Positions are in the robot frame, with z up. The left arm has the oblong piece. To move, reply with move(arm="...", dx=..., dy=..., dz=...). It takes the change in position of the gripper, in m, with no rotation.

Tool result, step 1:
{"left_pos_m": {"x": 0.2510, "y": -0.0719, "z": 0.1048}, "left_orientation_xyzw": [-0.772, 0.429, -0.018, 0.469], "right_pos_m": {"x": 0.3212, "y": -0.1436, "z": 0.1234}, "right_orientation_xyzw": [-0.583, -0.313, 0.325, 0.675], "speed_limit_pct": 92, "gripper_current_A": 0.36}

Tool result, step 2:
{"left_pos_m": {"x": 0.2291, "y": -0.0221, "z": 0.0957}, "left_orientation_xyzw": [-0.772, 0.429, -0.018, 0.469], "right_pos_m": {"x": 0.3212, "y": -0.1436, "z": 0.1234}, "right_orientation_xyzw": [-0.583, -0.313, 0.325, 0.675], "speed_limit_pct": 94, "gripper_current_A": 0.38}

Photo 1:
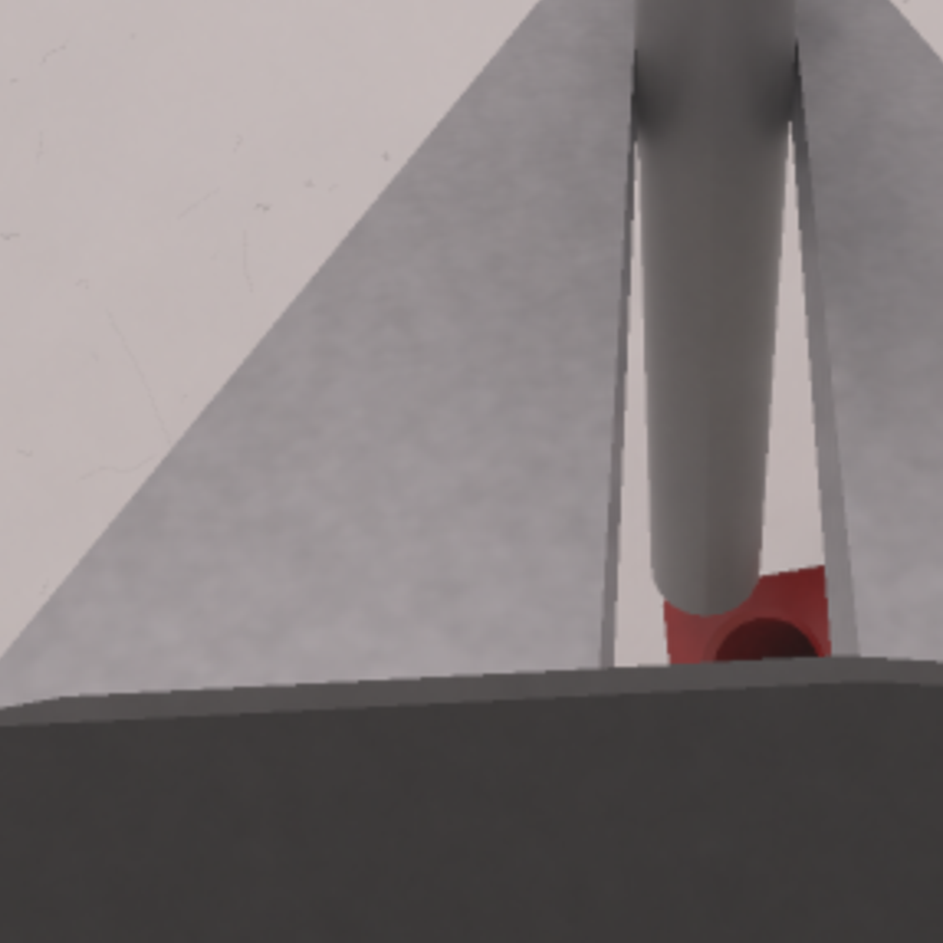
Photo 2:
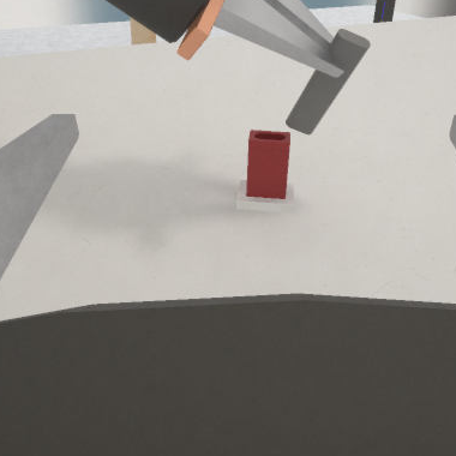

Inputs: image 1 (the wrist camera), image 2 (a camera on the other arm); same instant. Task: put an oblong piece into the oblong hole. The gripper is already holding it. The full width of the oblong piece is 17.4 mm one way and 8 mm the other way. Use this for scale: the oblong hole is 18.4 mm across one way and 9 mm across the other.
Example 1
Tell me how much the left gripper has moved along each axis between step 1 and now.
{"x": -0.0219, "y": 0.0498, "z": -0.0091}
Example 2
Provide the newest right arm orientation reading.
[-0.583, -0.313, 0.325, 0.675]
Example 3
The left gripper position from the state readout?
{"x": 0.2291, "y": -0.0221, "z": 0.0957}
